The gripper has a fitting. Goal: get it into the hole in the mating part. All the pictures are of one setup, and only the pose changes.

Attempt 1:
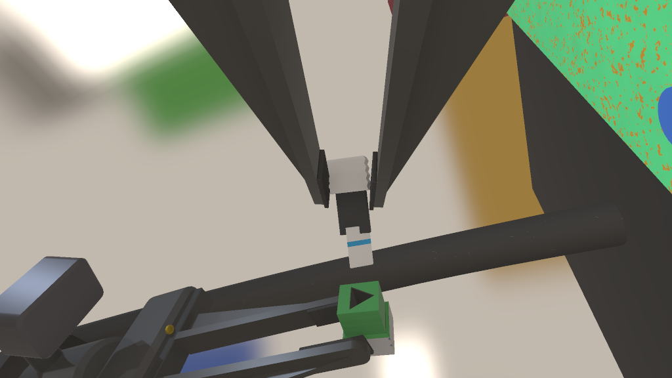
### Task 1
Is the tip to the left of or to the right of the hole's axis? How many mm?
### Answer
Right, 4.5 mm
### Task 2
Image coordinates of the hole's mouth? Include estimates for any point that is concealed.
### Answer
(358, 297)
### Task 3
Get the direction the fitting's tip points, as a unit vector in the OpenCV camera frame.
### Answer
[0.11, 0.99, -0.02]

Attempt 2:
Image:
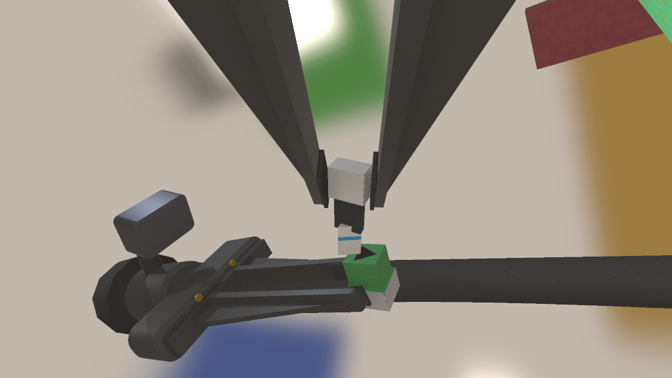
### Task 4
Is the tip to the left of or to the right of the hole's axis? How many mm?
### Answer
Left, 6.5 mm
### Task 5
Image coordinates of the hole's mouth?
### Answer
(364, 253)
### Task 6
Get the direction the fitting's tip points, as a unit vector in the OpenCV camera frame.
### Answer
[0.00, 0.84, 0.54]

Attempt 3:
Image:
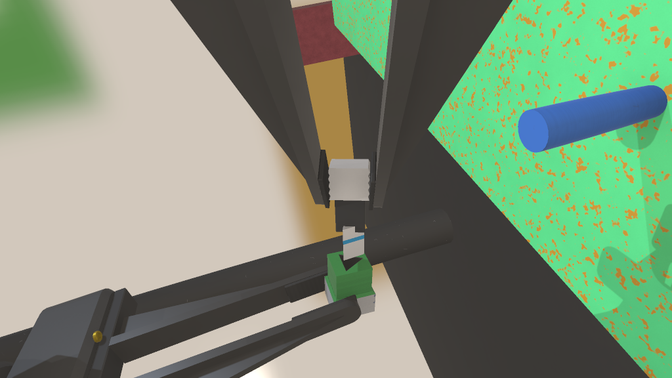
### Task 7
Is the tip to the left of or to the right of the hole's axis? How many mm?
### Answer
Right, 0.7 mm
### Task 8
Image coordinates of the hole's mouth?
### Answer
(349, 261)
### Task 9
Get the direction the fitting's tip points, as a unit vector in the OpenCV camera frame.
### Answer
[0.03, 0.89, 0.46]

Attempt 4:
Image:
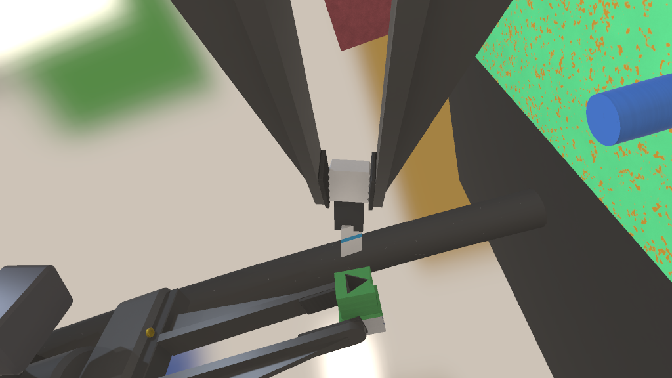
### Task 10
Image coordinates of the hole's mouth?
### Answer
(353, 282)
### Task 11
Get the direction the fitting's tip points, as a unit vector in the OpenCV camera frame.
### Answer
[0.00, 0.84, 0.54]

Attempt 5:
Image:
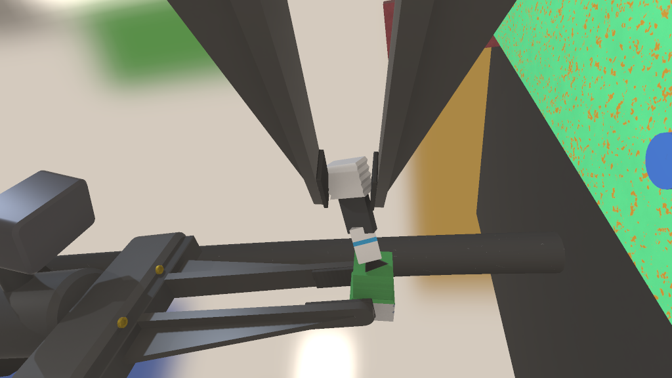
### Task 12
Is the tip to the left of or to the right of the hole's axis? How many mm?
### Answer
Left, 1.6 mm
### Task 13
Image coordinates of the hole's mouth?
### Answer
(373, 263)
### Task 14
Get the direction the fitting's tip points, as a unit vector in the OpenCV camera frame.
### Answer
[0.26, 0.93, 0.26]

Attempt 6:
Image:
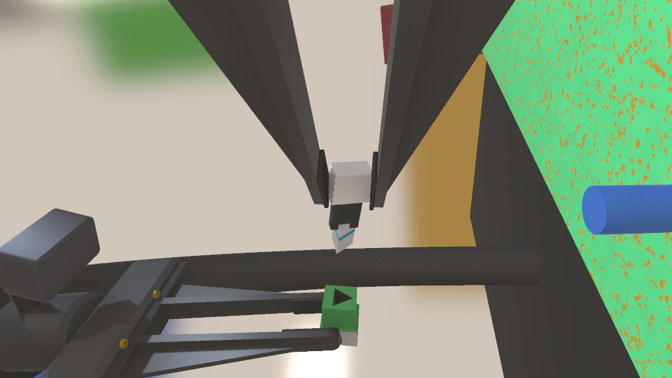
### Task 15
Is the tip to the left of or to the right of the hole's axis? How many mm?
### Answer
0.0 mm
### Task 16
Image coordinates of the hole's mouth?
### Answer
(340, 297)
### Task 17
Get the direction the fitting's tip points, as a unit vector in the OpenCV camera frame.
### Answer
[-0.10, 0.78, 0.62]

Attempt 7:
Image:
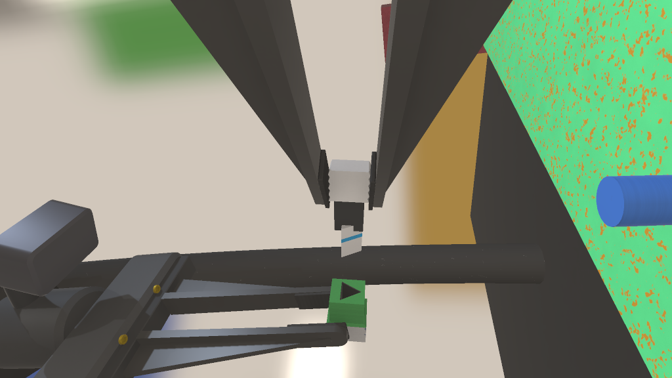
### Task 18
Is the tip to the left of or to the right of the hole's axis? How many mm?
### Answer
0.0 mm
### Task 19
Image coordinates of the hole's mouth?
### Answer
(347, 291)
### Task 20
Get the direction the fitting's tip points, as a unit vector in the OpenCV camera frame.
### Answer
[0.00, 0.84, 0.54]

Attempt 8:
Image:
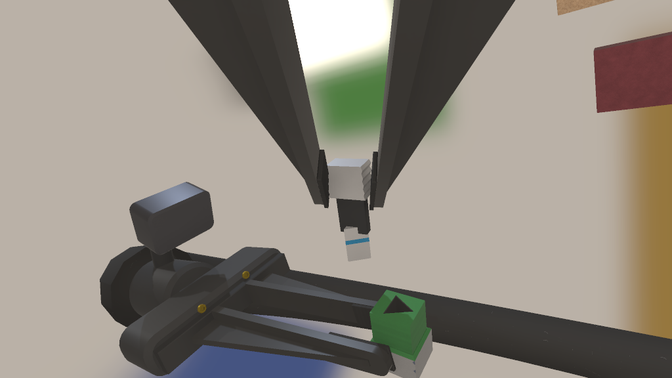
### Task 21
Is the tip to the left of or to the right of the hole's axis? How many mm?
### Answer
Left, 13.5 mm
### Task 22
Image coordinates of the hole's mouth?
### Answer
(397, 306)
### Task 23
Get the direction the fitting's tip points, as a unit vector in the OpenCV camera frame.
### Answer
[0.12, 0.92, 0.38]
